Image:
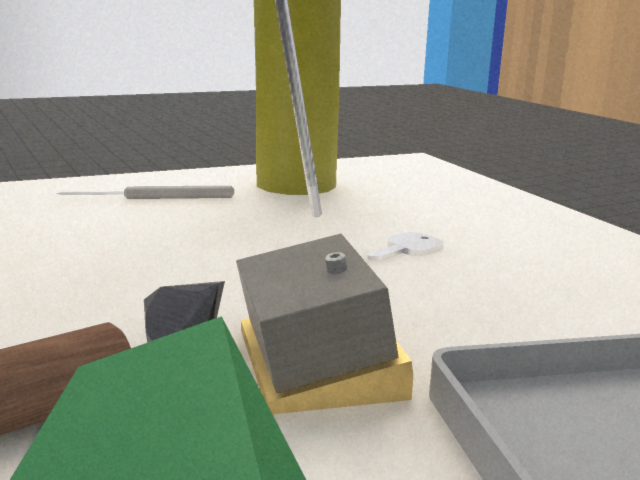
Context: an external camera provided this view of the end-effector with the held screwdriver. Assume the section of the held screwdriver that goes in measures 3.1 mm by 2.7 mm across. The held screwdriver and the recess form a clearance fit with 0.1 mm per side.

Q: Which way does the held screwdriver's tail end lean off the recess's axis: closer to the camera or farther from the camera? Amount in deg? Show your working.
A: If it were straight, the held screwdriver would be seen about 71° from end-on
It's seen about 65° from end-on
Its tail end leans 71 - 65 = 6° closer to the camera, so its tip points farther from the camera
Final answer: closer, 6°

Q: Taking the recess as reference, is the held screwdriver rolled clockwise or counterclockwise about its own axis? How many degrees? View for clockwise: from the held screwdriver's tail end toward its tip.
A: Unclear from this view: somewhere between 16° clockwise and 29° counterclockwise. I'd look again from closer, or from another side.

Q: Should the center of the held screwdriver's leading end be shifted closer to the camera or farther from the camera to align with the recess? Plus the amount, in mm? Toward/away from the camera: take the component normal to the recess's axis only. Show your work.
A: Tip at (317, 215), recess at (334, 255)
Gap along the axis ≈ 15.1 mm
Pushed straight in, it lands at (325, 261)
Its miss has a component of 4.2 px closer to the camera
Scale that way ≈ 1.28 px/mm
Offset = 4.2 / 1.28 = 3.3 mm
Final answer: farther, 3.3 mm

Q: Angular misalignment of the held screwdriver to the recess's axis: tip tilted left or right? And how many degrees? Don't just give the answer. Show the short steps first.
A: Tip at (317, 215)
50 mm back along its center line: (288, 46)
If it were straight, that would be at (285, 43)
The difference has a component of 3.4 px right
At about 3.74 px/mm, that's 3.4 / 3.74 = 0.9 mm
Its tail end leans asin(0.9 / 50) = 1° that way, so its tip points left
Final answer: left, 1°
